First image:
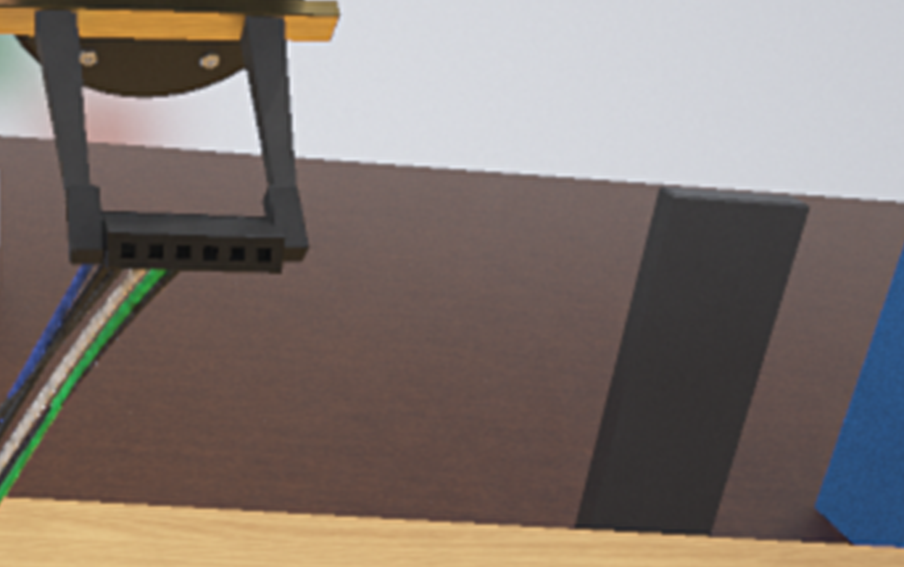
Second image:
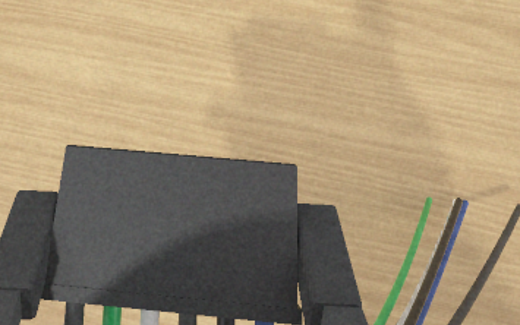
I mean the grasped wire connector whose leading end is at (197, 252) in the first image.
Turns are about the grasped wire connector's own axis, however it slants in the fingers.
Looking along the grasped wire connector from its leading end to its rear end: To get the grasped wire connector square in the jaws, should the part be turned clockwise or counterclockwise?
counterclockwise

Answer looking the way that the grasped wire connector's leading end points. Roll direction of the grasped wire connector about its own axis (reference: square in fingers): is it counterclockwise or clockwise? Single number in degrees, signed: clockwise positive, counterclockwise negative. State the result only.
-2

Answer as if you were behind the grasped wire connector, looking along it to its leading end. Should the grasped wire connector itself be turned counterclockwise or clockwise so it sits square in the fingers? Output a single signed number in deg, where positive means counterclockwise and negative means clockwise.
-2
